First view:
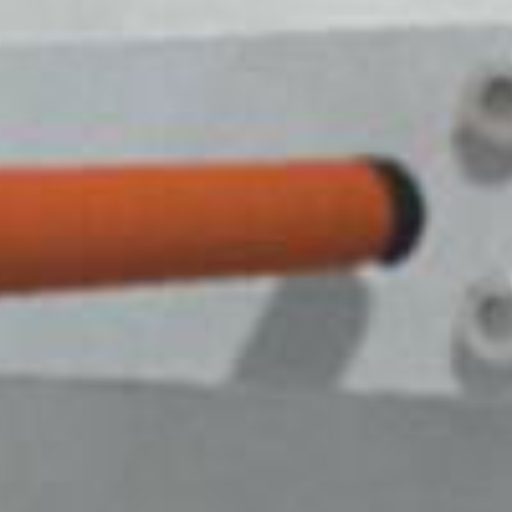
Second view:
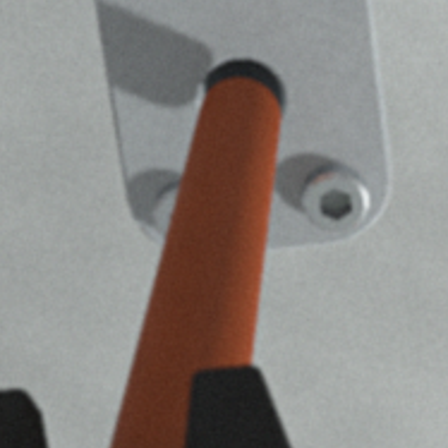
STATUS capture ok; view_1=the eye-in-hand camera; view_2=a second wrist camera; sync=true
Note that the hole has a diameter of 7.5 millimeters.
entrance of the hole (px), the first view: (370, 215)
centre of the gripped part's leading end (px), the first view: (344, 214)
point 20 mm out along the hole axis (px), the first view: (203, 211)
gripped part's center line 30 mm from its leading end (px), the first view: (34, 230)
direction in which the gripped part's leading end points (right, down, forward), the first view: [0.68, -0.05, 0.73]
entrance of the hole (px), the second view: (241, 98)
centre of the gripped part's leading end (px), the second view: (240, 117)
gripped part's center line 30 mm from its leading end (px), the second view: (198, 332)
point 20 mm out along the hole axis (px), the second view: (232, 238)
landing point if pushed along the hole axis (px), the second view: (241, 98)
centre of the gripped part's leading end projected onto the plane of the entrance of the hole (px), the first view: (369, 215)
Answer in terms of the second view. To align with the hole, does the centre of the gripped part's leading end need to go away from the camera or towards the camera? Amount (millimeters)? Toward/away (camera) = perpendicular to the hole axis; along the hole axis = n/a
away, 0.1 mm
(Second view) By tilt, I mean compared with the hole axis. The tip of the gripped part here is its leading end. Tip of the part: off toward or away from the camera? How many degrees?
Away, 4°
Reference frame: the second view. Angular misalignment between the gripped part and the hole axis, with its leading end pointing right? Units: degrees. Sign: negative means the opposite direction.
3
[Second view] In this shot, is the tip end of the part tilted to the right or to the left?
It's tilted to the right.
